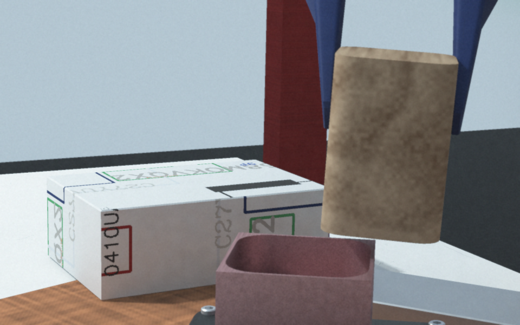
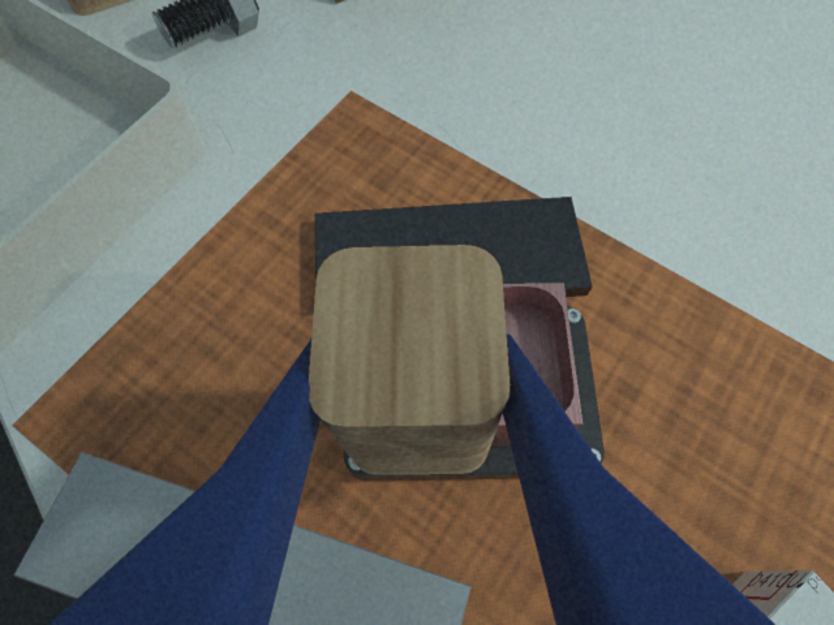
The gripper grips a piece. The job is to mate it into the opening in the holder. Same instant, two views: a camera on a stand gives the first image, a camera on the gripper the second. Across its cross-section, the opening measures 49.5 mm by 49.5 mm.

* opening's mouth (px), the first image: (300, 254)
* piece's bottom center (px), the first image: (380, 224)
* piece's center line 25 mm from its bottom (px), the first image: (387, 158)
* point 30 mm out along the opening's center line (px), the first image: (303, 172)
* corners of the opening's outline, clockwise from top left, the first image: (241, 233), (372, 240), (368, 279), (220, 270)
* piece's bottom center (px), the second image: (419, 406)
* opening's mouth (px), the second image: (498, 350)
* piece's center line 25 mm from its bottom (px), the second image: (415, 382)
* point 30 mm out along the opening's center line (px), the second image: (511, 315)
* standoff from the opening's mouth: 7.1 mm
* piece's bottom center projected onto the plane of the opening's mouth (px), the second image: (418, 411)
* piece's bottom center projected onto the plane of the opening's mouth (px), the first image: (380, 243)

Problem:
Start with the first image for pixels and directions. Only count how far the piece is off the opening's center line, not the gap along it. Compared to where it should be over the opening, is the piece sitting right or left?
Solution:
right

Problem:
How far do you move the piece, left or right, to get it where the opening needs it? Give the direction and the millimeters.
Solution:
28.7 mm left

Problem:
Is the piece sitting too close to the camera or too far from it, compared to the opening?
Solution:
Too far

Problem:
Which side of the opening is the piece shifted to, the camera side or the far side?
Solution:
The far side, 19.9 mm.

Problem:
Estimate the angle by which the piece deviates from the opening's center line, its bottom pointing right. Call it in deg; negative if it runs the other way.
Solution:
-3

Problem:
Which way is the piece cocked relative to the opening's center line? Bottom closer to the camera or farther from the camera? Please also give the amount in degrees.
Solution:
0°

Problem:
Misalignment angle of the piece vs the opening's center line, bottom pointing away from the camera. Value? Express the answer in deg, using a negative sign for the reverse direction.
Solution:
0
